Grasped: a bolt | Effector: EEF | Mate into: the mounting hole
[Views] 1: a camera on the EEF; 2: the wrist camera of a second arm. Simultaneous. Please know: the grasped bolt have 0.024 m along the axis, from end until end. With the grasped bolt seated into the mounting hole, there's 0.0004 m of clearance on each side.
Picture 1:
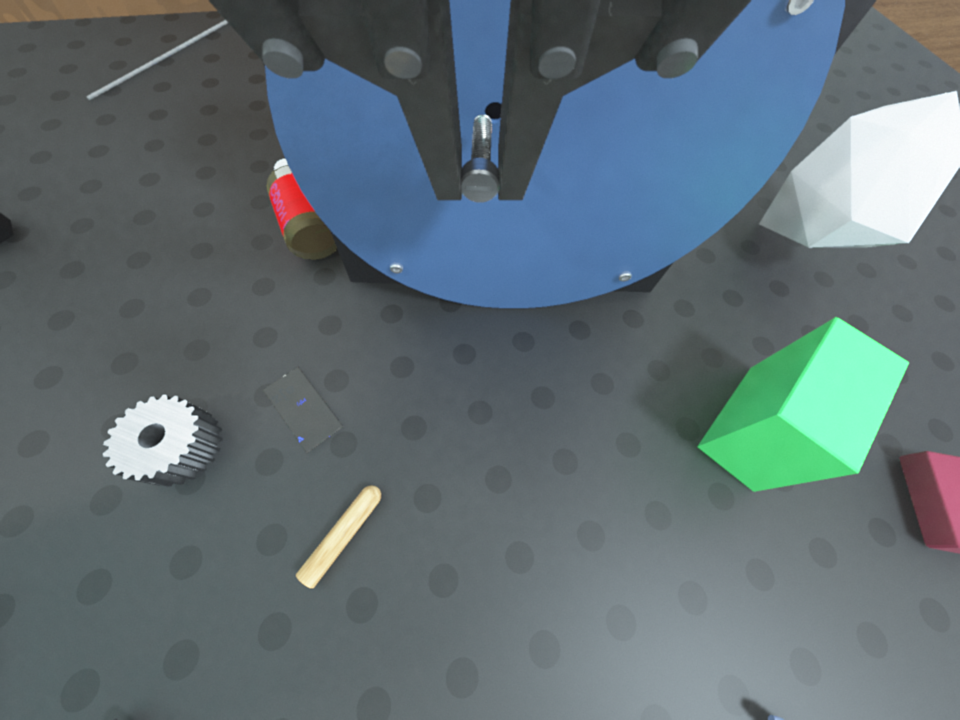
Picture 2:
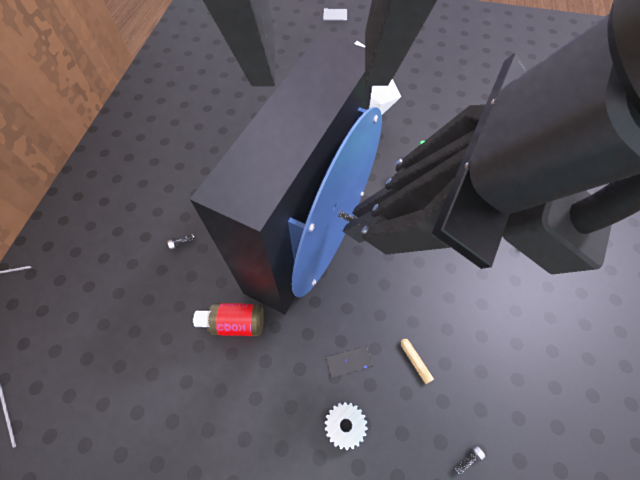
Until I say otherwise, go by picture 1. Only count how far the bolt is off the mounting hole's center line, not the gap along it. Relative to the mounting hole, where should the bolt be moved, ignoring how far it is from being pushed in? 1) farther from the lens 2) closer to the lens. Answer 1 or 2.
1

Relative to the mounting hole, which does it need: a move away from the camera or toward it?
away

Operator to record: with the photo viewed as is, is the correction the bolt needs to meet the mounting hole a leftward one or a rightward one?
Rightward

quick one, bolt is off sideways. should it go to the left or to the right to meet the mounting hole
to the right

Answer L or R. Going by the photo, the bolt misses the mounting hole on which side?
L

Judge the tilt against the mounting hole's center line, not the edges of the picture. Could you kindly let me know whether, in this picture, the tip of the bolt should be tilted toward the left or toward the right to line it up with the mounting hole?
The tip should be tilted toward the left.
